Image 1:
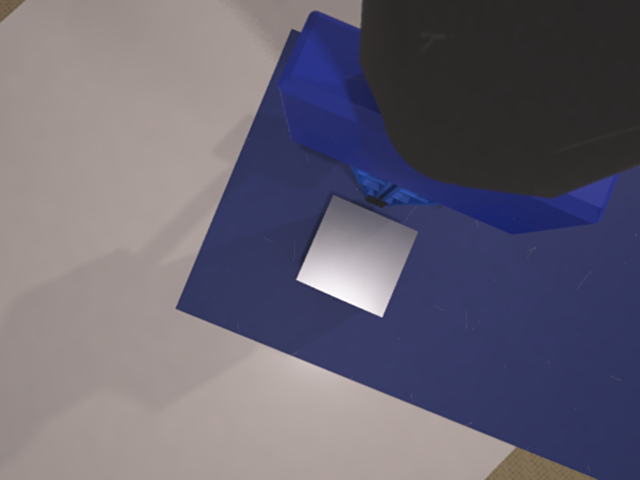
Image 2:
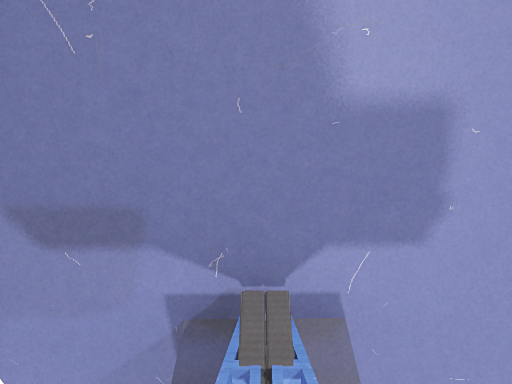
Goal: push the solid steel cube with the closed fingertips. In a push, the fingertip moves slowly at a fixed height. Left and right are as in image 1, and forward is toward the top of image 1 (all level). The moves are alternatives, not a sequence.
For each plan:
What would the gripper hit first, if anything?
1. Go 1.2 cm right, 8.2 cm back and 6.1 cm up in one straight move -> The solid steel cube
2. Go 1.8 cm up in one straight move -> Nothing
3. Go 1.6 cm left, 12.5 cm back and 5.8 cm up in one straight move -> The solid steel cube
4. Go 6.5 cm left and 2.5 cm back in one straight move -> The solid steel cube
